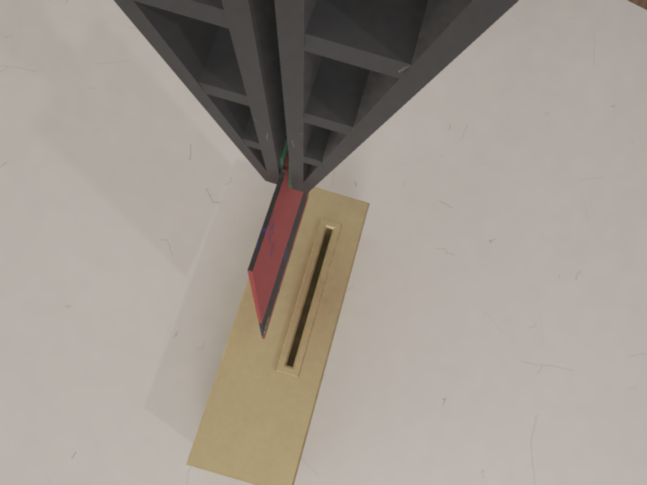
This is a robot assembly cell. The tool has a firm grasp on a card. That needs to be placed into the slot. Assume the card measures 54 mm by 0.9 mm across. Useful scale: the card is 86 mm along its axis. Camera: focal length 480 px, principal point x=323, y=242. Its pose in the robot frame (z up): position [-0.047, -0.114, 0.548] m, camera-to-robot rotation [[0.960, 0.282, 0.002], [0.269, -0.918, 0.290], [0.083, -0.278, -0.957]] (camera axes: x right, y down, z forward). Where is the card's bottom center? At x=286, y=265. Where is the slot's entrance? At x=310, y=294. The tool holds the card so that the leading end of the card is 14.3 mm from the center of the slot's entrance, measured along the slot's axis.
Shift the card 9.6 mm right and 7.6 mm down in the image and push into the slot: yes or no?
No. Tilt the card's upper end 2.8° down in the image, pivoting on its bottom. Then make that move, and guide it straight in.

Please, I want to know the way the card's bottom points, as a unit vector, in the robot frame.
[0.00, -0.05, -1.00]

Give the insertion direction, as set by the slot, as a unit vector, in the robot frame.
[0.00, 0.00, -1.00]

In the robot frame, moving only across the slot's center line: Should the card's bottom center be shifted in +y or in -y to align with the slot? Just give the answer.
-y

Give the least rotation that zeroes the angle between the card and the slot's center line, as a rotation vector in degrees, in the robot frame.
[3, 0, 0]

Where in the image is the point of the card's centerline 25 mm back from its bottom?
x=287, y=242

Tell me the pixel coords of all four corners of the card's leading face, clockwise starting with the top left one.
x=304, y=202, x=307, y=202, x=265, y=335, x=263, y=334

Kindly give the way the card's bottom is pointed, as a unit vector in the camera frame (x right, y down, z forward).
[-0.09, 0.32, 0.94]

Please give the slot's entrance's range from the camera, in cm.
18.5 cm

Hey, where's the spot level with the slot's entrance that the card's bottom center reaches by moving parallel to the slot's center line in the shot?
x=285, y=274

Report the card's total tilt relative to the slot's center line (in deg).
2.8
